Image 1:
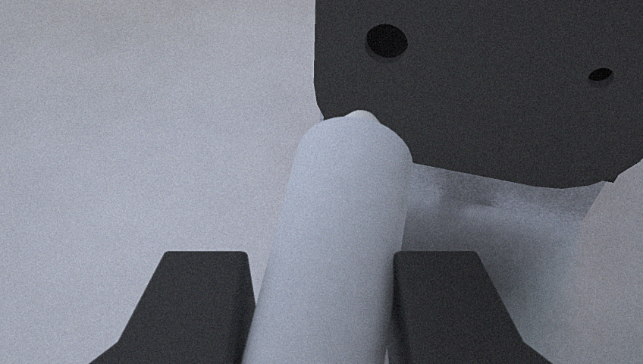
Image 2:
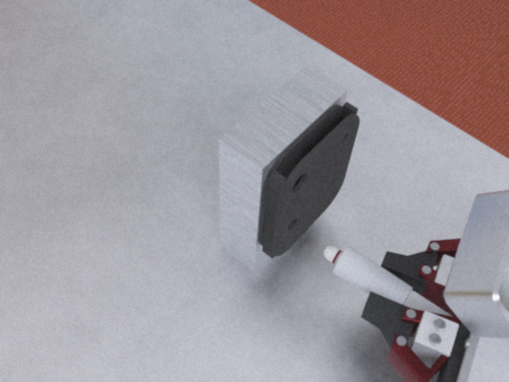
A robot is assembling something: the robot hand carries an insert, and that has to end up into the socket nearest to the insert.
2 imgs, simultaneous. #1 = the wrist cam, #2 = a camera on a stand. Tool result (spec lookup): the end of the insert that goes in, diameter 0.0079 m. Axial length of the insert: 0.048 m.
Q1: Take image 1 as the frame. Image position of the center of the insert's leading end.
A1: (361, 123)
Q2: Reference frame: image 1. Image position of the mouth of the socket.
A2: (385, 44)
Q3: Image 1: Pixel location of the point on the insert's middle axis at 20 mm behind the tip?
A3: (342, 216)
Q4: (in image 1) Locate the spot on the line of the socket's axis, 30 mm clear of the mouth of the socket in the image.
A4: (352, 145)
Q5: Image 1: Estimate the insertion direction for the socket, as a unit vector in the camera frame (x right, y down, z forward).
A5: [0.25, -0.68, 0.69]
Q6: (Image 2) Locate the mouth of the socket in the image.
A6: (292, 224)
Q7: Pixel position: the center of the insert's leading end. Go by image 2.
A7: (325, 249)
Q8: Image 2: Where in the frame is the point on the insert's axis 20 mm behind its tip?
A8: (358, 270)
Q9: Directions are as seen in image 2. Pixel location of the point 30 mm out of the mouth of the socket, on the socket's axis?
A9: (337, 256)
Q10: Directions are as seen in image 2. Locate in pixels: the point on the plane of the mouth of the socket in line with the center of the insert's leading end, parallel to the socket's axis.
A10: (292, 225)
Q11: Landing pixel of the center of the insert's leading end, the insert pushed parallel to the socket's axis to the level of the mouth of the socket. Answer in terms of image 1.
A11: (385, 51)
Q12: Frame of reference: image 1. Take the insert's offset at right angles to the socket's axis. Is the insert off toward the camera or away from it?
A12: away
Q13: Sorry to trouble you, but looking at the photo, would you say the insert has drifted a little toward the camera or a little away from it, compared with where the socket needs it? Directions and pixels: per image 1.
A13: away
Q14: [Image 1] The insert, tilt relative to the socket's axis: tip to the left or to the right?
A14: left
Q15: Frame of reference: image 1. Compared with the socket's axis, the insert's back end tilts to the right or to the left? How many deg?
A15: 3.9 degrees right
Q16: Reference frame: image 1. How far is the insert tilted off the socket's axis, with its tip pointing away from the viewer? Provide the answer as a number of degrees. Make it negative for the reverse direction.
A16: 1.5
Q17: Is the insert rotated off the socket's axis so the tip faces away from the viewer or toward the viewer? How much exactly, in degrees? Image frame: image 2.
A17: 1.3 degrees toward
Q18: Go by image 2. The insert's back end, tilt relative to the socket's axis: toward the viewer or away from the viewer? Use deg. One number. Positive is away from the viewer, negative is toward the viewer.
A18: 1.3
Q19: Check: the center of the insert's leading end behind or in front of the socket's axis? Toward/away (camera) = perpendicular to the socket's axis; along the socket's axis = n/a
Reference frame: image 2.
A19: behind
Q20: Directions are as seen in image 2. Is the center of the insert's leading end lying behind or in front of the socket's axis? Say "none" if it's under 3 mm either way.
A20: none
